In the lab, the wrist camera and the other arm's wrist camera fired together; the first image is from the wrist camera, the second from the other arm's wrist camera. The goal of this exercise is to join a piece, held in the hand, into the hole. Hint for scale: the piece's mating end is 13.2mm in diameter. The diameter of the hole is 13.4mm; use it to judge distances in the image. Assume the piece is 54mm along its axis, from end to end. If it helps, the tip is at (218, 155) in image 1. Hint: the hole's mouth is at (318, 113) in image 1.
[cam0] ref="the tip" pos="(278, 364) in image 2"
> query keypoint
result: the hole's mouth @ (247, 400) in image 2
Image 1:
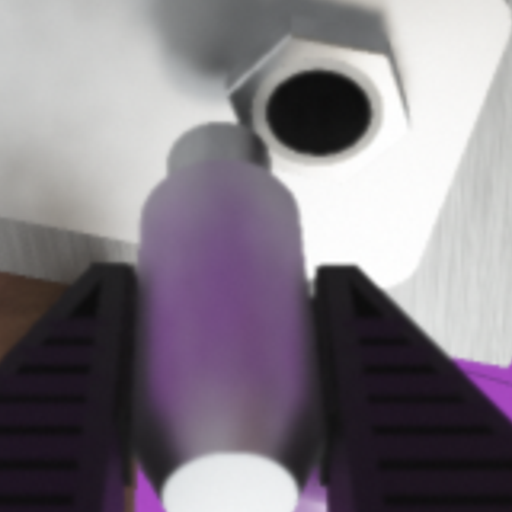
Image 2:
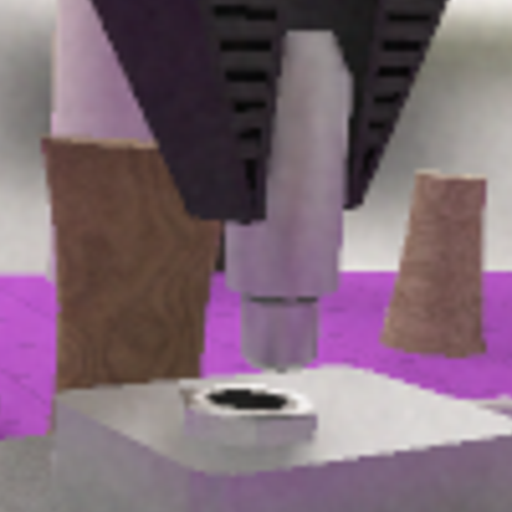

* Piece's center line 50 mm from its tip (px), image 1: (228, 461)
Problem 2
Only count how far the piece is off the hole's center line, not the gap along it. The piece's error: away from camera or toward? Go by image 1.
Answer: Away from the camera.
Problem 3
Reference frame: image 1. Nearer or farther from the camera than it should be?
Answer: farther
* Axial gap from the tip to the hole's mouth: 4 mm
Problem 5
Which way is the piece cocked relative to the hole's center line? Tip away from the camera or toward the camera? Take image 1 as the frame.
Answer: Away
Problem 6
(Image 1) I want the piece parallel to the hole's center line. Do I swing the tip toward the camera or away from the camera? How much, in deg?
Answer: Toward, 2°
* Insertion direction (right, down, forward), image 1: [0.08, -0.65, 0.76]
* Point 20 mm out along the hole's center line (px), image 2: (257, 276)
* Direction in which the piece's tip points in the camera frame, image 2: [-0.02, 0.95, 0.31]
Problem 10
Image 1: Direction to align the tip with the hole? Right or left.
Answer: Right
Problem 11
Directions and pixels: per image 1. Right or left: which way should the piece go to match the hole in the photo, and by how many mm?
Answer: Right, 12 mm
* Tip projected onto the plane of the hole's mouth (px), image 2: (276, 384)
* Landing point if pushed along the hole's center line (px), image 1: (220, 138)
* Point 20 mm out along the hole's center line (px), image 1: (316, 215)
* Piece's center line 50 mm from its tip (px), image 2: (290, 60)
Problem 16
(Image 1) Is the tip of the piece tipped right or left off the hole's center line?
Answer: Left
